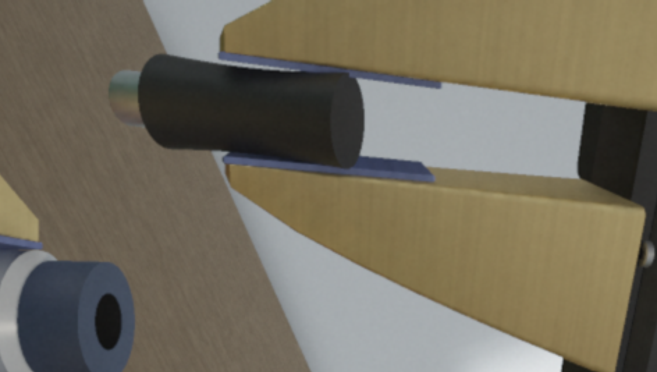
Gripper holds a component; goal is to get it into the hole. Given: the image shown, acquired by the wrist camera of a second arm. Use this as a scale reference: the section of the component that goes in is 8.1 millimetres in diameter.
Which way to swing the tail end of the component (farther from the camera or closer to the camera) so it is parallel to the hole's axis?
Farther
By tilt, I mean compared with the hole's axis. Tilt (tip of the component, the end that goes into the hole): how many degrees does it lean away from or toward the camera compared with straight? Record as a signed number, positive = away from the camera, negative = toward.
15.3°
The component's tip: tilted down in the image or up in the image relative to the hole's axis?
Up
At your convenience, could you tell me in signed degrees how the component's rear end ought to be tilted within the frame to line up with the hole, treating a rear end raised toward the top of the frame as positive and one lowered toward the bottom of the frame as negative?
+4.4°
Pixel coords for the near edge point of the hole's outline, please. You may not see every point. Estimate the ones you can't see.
(95, 326)
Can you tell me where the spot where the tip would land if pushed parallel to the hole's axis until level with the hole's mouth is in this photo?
(95, 96)
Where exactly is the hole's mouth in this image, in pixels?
(109, 321)
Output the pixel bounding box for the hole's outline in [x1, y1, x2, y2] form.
[94, 293, 121, 350]
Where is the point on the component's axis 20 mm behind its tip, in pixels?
(251, 111)
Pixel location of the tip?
(126, 98)
